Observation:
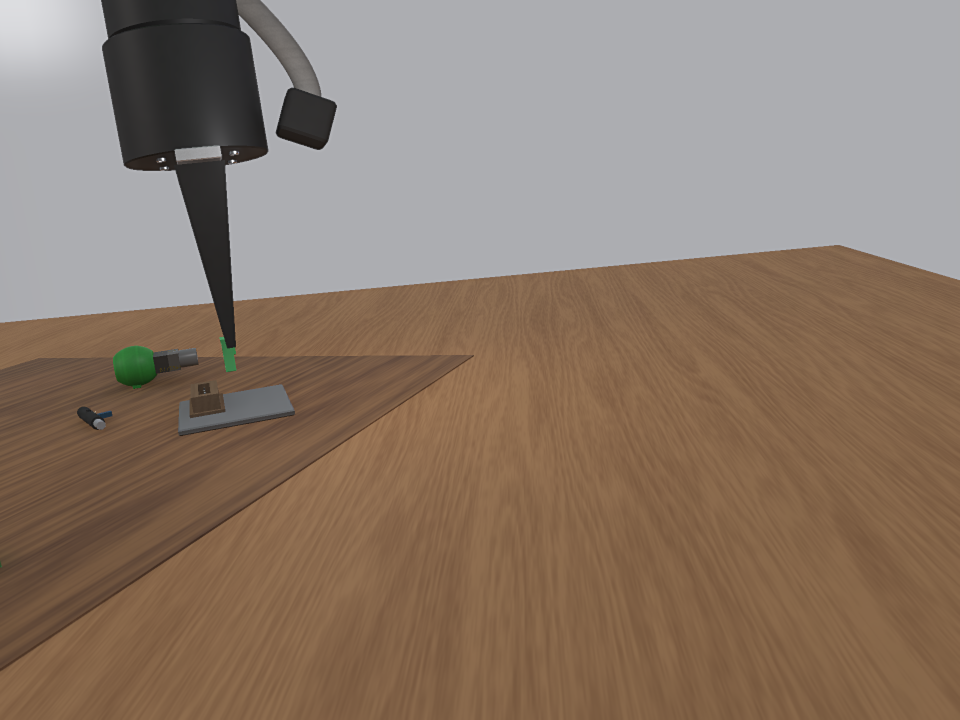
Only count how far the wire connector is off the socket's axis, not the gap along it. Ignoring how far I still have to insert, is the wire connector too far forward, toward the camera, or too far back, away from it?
It's too far back.
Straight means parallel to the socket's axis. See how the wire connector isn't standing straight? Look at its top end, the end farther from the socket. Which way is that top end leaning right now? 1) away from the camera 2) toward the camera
1
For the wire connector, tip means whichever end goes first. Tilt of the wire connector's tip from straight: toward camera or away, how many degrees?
Toward, 6°
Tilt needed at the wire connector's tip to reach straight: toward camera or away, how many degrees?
Away, 6°
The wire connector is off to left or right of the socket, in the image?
Right
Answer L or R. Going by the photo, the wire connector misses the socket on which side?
R
